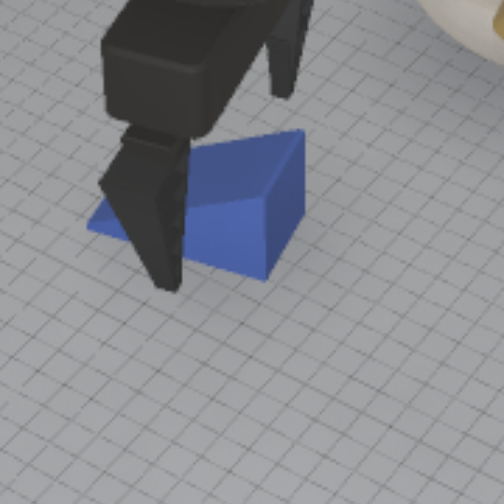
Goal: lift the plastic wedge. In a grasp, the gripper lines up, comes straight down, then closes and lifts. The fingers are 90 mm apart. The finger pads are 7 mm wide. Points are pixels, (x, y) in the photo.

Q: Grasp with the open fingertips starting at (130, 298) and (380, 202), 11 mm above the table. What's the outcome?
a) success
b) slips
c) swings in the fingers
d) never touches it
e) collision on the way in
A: b
